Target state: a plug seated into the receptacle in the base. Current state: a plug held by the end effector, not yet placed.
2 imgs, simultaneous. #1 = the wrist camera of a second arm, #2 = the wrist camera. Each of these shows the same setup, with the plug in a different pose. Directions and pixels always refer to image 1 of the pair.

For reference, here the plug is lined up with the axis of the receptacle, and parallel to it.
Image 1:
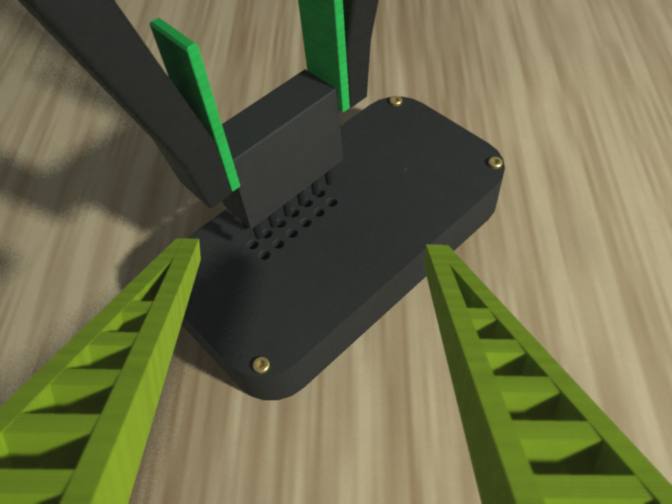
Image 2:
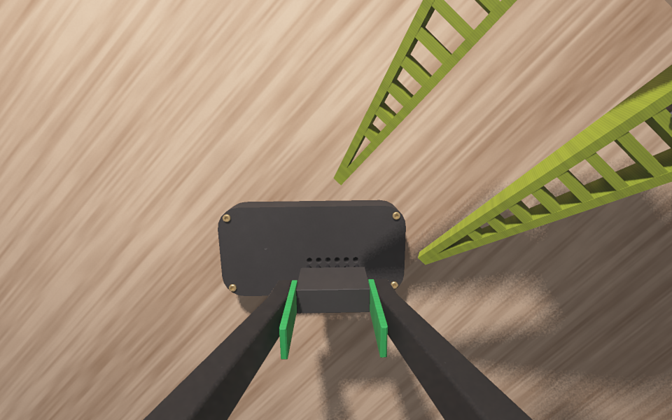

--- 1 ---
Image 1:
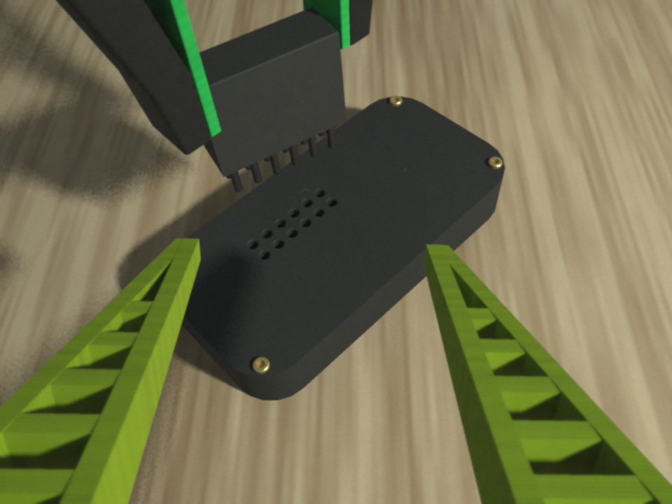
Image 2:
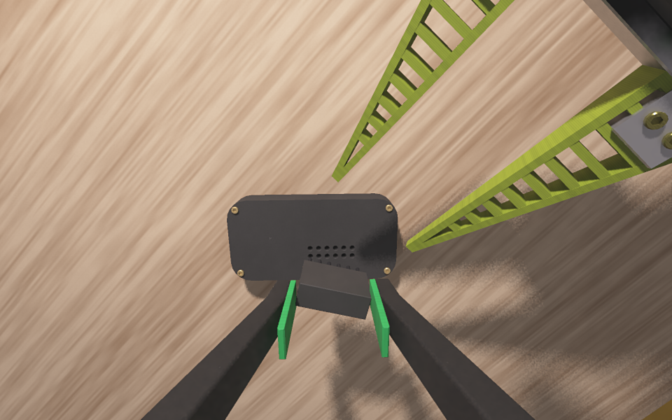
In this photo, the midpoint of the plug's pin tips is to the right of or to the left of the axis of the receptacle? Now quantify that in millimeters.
0 mm
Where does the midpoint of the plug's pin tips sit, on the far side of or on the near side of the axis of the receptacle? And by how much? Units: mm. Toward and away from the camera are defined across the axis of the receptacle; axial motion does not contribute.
near side, 2 mm
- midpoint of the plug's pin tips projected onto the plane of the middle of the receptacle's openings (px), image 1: (295, 228)
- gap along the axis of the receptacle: 27 mm

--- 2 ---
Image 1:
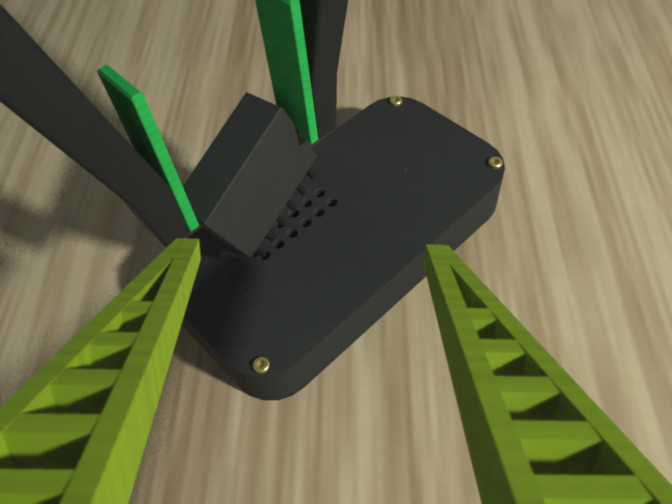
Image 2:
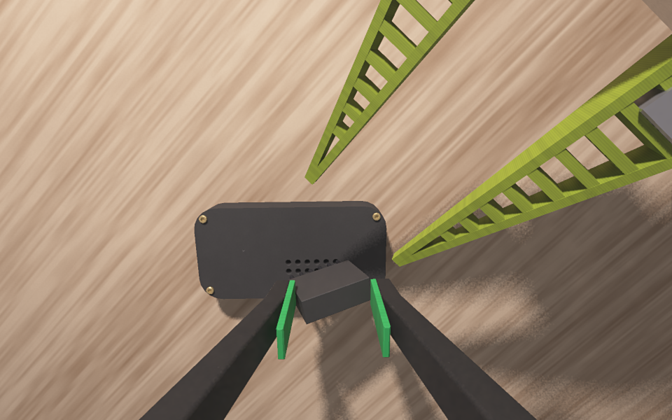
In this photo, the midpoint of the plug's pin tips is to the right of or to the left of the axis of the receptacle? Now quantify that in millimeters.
left, 3 mm
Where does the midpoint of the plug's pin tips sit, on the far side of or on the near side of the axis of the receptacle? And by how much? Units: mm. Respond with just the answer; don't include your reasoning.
0 mm
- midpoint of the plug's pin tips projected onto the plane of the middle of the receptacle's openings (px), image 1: (284, 225)
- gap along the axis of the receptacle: 6 mm

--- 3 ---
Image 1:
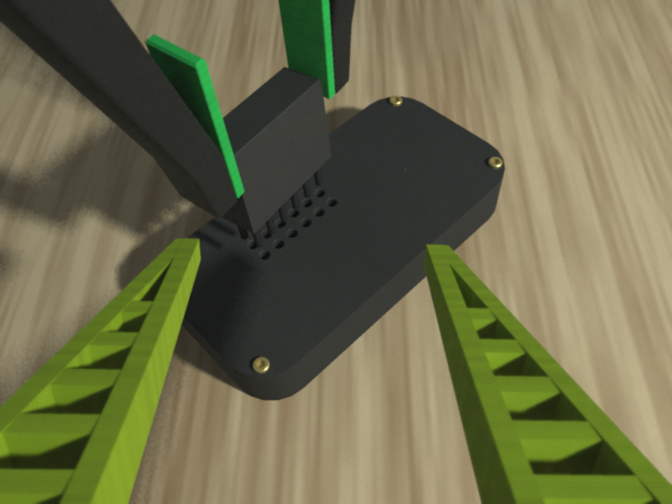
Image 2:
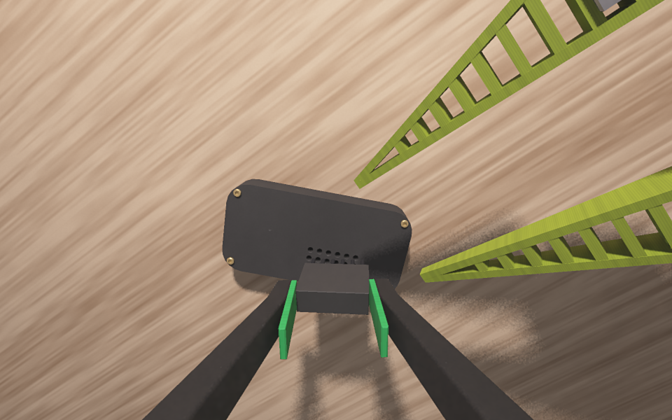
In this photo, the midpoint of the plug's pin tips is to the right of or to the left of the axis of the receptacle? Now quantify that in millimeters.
left, 2 mm
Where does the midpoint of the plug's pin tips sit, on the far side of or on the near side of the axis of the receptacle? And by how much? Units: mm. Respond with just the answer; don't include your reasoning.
near side, 3 mm
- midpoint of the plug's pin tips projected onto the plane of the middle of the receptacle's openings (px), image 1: (288, 232)
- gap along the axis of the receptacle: 11 mm

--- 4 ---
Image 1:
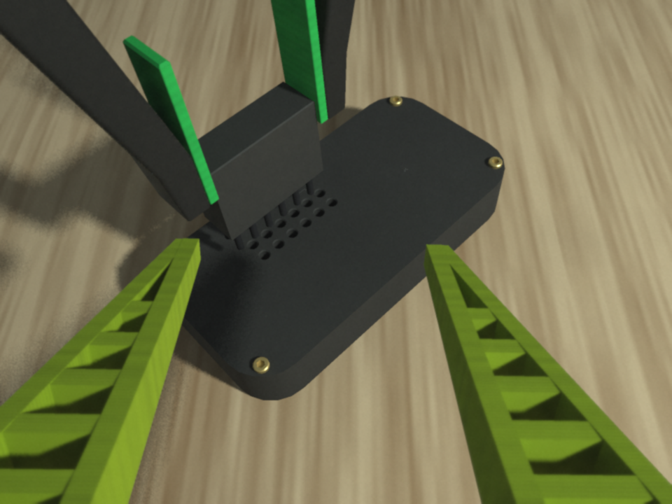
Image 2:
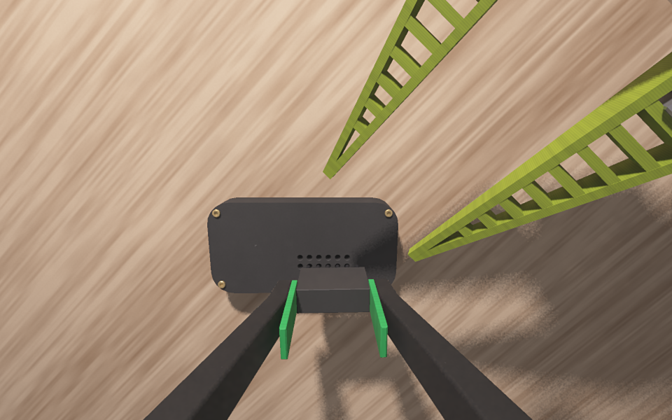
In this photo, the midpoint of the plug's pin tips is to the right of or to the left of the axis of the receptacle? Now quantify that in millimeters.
left, 6 mm
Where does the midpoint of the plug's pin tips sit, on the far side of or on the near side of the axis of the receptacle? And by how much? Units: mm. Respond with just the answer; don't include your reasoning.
0 mm
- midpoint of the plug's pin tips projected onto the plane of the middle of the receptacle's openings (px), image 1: (274, 228)
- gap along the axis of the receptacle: 6 mm

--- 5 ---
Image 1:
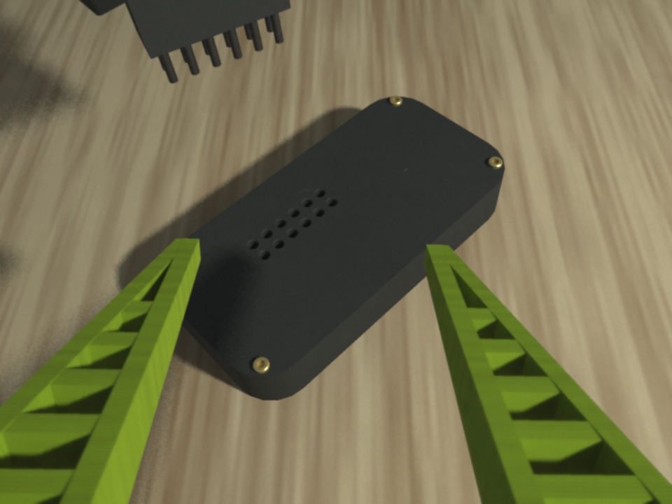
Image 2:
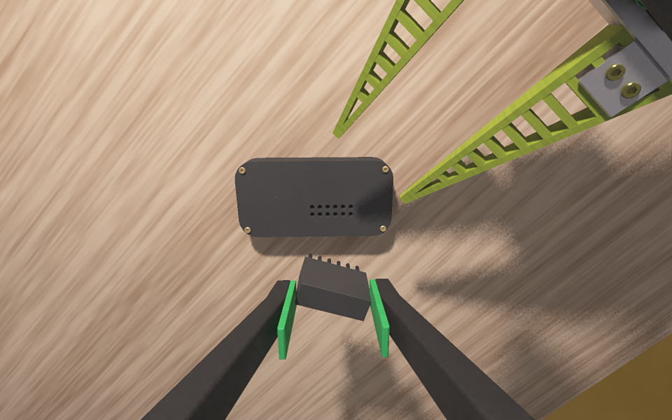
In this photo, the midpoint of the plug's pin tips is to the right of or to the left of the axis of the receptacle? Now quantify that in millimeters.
left, 7 mm
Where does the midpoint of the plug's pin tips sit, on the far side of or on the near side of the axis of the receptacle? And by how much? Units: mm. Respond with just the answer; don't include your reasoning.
far side, 12 mm
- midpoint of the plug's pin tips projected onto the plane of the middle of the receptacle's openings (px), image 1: (261, 197)
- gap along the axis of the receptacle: 50 mm
